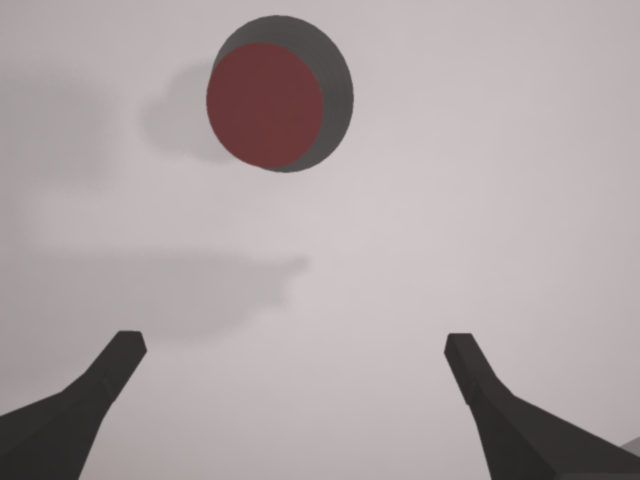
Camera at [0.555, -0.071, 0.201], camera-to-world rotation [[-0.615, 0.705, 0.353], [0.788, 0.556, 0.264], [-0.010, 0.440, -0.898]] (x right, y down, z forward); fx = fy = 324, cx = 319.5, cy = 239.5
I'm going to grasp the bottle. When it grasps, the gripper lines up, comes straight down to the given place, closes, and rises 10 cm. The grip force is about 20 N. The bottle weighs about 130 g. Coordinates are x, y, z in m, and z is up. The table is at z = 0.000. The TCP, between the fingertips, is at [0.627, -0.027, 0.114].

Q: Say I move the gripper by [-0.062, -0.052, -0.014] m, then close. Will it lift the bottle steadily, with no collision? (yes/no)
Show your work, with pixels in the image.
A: Open fingertips: [91, 93] and [466, 93]
Their height above the table: 0.100 m
Way in: clear.
The fingers overlap it by 0.018 m from their tips.
Width at the pads: 0.027 m
Once gripped, the pads press on it head-on.
Weight: about 130 g
Center of mass: [290, 97], 0.003 m horizontally from the middle of where it's gripped
The pads can hold that.
Answer: yes

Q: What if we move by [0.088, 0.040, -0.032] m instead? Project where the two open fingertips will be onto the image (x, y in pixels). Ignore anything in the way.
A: [172, 424] and [358, 426]

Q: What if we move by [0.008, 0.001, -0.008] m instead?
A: [149, 339] and [423, 341]

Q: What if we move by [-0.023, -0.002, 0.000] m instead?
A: [168, 297] and [493, 298]

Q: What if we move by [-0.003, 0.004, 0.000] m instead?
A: [159, 341] and [459, 343]
